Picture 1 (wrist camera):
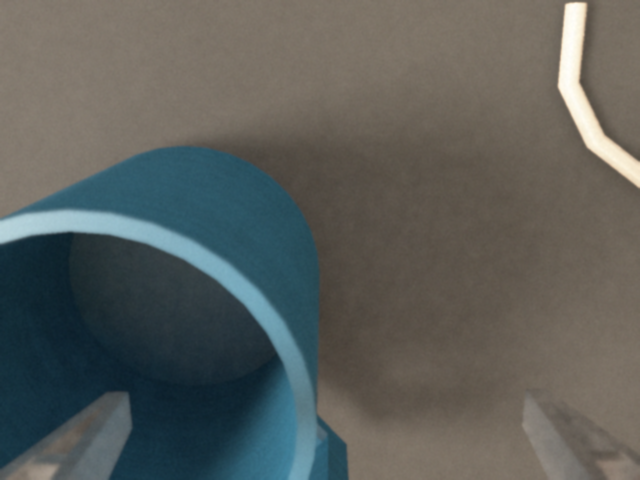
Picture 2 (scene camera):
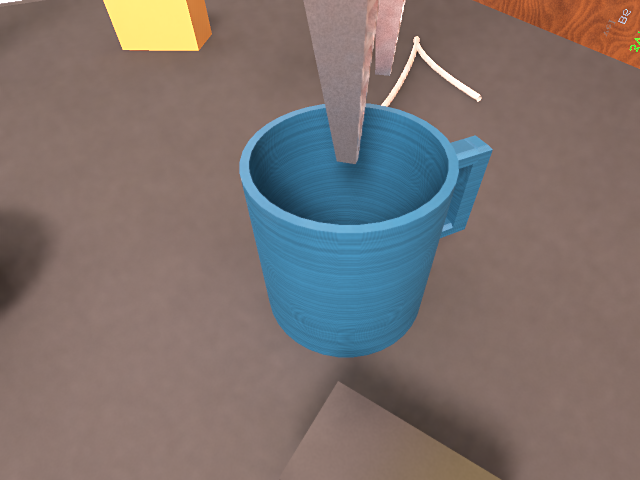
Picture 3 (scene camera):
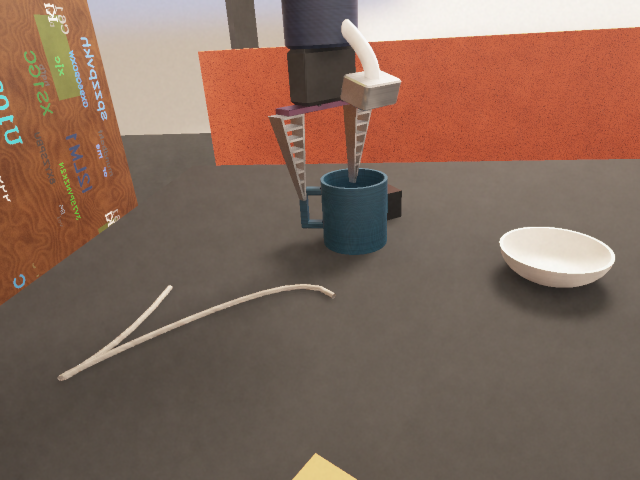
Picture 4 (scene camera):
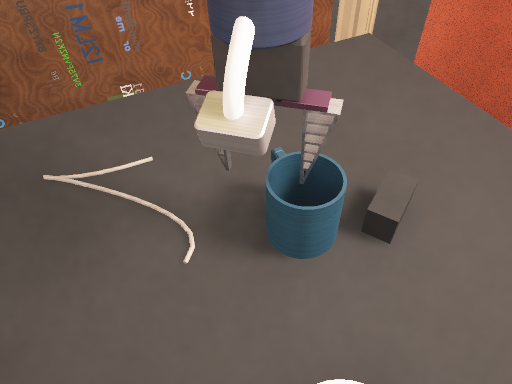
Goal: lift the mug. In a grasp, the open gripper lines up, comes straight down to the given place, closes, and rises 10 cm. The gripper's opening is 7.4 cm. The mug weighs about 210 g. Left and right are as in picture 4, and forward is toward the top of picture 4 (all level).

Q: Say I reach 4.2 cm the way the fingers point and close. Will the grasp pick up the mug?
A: Yes
